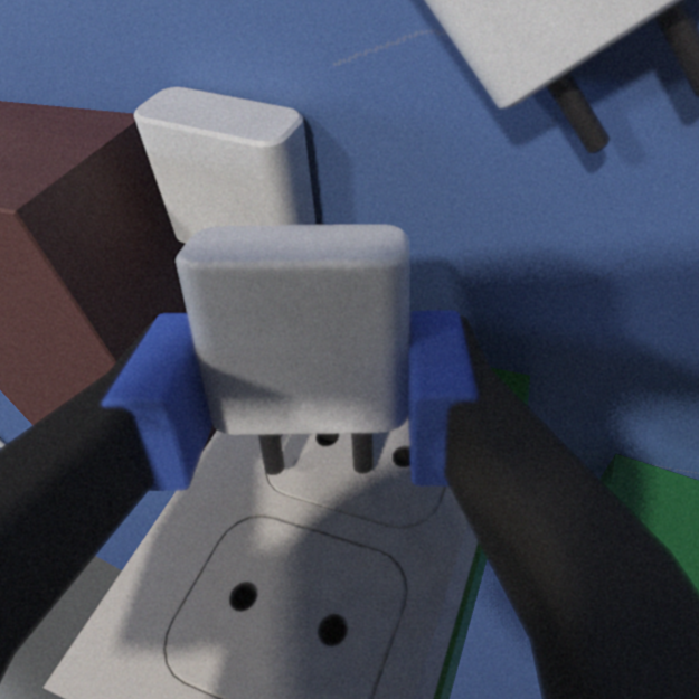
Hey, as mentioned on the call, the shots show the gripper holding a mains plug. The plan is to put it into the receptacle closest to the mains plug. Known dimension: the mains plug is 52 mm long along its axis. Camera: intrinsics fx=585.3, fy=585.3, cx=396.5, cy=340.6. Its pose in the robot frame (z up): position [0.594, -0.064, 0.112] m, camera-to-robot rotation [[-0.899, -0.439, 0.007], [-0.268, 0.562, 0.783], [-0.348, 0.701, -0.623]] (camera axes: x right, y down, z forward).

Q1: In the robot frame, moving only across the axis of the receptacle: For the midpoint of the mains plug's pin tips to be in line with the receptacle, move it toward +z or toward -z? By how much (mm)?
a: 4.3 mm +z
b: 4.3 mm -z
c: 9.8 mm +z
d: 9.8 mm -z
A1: d
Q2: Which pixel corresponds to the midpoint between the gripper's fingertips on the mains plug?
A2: (312, 354)
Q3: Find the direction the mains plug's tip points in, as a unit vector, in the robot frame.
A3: [-0.37, 0.89, 0.26]
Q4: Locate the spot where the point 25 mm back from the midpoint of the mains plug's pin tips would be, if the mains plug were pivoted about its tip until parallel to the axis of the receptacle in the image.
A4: (291, 396)
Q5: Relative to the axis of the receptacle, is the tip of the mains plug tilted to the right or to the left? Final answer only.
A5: Left
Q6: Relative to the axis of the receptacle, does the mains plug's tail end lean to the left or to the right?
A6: Right
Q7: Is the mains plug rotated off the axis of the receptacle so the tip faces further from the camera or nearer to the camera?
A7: Nearer
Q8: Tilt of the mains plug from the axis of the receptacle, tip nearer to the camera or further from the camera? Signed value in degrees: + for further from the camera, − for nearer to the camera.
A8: -11
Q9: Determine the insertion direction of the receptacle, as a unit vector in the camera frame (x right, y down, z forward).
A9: [0.11, 0.69, 0.72]
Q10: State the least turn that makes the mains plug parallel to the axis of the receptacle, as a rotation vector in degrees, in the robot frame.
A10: [-14, -6, 1]
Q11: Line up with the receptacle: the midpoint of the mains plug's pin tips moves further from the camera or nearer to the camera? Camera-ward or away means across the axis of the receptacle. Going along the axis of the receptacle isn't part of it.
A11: Further
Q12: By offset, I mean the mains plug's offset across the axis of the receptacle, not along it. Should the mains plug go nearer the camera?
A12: No
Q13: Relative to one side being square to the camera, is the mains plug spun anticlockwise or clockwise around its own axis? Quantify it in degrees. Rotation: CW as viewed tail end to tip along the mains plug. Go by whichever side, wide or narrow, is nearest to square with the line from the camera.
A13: 9° clockwise
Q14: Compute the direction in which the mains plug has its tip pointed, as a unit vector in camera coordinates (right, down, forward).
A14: [0.00, 0.84, 0.54]
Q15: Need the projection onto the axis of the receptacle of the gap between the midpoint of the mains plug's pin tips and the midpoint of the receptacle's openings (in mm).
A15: 2.9
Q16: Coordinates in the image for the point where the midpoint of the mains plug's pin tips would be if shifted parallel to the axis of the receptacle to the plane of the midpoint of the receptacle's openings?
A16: (321, 476)
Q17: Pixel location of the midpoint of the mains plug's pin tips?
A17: (319, 469)
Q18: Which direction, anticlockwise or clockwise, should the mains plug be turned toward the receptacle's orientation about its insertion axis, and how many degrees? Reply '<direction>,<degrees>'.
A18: clockwise,22
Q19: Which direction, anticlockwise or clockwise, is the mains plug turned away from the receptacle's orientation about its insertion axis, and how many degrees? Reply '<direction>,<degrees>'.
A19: anticlockwise,22
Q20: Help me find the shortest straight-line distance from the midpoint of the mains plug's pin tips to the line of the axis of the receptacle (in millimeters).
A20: 11.6
